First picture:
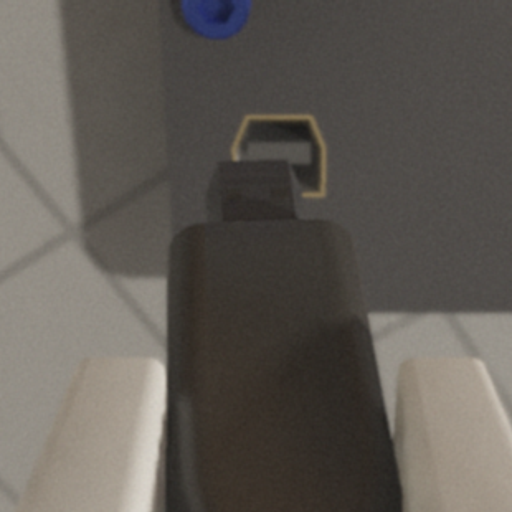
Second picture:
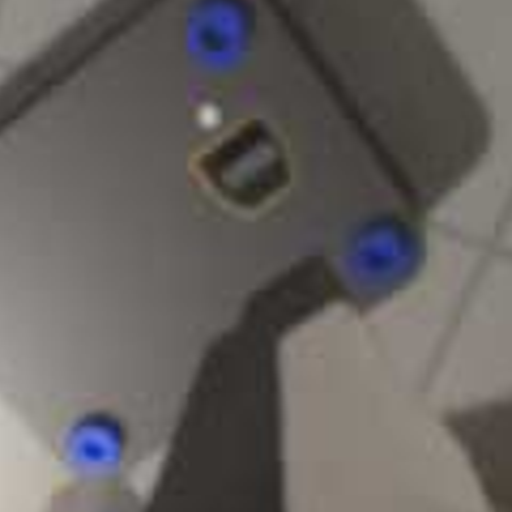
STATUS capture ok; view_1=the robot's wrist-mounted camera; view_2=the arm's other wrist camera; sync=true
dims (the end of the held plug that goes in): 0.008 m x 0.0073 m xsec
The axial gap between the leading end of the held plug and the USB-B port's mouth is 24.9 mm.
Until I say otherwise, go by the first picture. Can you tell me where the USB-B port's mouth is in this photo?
[279, 156]
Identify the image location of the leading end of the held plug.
[253, 198]
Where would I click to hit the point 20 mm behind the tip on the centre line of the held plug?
[266, 339]
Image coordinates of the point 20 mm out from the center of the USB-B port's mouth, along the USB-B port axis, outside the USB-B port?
[278, 252]
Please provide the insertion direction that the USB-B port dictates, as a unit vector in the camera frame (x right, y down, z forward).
[0.00, -0.63, 0.78]
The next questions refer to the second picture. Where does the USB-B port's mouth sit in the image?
[248, 167]
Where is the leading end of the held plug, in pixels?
[305, 304]
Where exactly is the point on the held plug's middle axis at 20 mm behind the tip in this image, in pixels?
[283, 403]
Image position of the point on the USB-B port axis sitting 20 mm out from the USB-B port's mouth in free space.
[239, 233]
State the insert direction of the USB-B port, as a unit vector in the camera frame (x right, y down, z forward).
[0.04, -0.53, 0.84]
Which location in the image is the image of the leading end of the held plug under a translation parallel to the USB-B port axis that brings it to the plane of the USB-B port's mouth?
[306, 213]
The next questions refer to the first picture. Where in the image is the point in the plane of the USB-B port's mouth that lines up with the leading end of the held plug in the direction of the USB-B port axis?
[257, 82]
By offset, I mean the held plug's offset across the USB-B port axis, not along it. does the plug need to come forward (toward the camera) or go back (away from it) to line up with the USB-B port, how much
back, 7.6 mm
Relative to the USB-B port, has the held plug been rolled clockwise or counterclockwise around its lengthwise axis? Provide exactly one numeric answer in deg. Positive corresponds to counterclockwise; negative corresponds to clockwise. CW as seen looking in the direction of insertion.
0.0
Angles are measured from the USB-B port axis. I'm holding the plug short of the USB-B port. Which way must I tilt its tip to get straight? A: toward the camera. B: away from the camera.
B
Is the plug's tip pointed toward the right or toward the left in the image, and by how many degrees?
Toward the left, 3.6°
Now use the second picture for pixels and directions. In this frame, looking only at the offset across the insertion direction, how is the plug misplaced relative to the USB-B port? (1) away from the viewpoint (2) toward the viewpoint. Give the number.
1
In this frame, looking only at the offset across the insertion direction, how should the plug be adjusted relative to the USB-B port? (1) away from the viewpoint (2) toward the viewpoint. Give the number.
2
